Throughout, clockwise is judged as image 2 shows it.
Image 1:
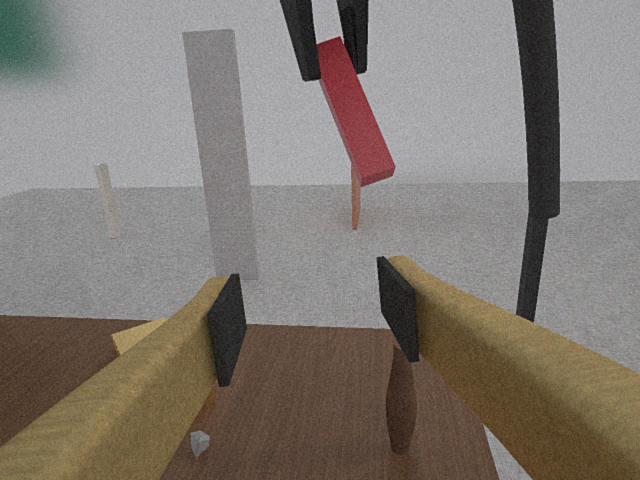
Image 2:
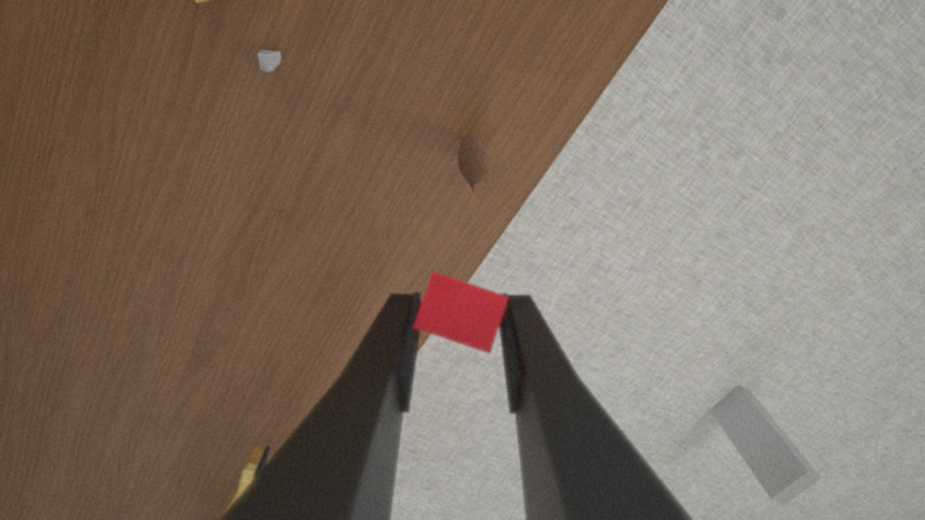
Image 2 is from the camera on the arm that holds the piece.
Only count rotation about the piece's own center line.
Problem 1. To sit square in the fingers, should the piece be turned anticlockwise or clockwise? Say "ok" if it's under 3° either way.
Anticlockwise
